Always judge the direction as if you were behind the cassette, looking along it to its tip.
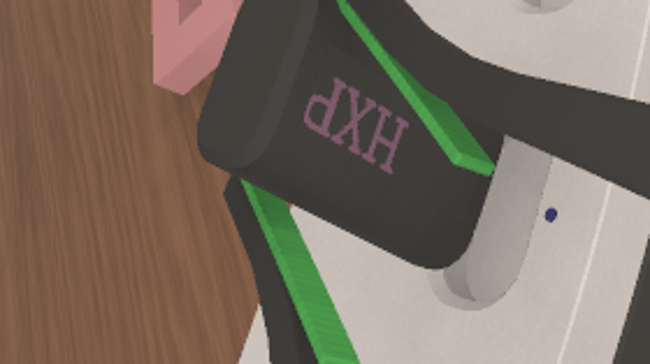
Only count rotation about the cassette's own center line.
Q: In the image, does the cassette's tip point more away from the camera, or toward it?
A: Away

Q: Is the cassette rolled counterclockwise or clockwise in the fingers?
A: Counterclockwise
